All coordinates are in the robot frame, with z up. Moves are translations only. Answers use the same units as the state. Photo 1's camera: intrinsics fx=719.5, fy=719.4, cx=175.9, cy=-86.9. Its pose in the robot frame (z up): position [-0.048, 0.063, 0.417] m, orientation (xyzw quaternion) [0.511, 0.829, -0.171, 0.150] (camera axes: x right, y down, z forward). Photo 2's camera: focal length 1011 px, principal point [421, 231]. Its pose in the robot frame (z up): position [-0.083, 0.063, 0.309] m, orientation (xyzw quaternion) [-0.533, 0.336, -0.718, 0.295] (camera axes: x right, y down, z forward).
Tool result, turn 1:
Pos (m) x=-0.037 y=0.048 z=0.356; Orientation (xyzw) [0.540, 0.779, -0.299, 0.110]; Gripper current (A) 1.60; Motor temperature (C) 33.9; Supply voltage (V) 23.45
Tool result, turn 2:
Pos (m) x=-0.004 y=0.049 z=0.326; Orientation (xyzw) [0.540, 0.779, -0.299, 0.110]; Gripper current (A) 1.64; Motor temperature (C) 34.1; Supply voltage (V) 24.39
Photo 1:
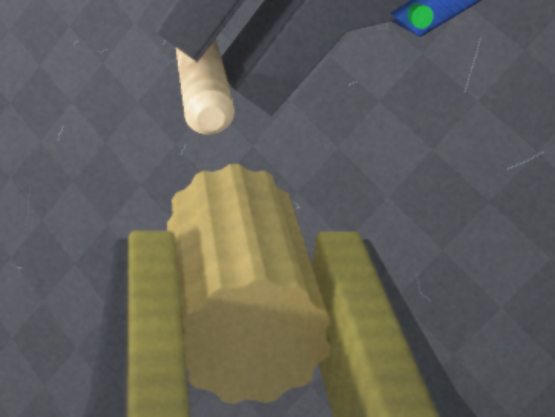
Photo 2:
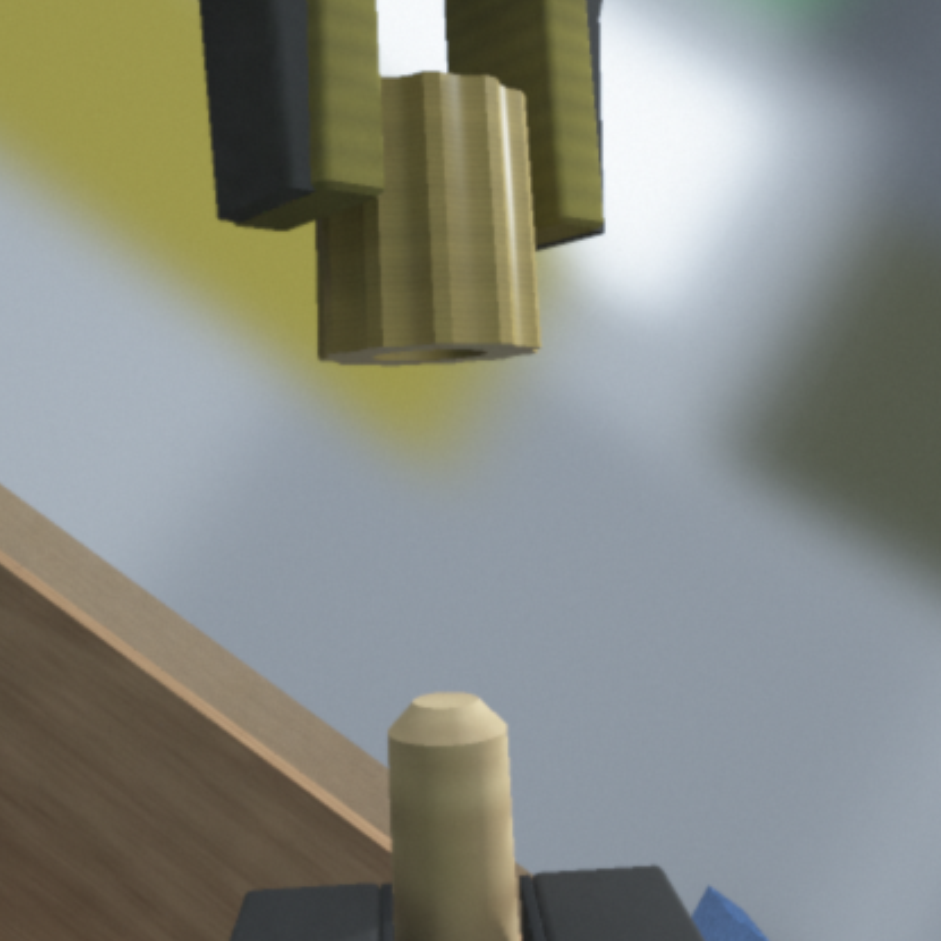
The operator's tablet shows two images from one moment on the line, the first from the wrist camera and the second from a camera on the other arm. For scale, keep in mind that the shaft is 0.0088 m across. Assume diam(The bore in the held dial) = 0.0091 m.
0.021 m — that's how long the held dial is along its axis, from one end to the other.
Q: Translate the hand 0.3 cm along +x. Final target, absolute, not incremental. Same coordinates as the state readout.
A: x=-0.001 y=0.049 z=0.326
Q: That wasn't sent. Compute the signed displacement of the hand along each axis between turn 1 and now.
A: x=0.033 y=0.001 z=-0.030
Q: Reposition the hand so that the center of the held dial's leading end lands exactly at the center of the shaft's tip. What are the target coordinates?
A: x=-0.008 y=0.034 z=0.306
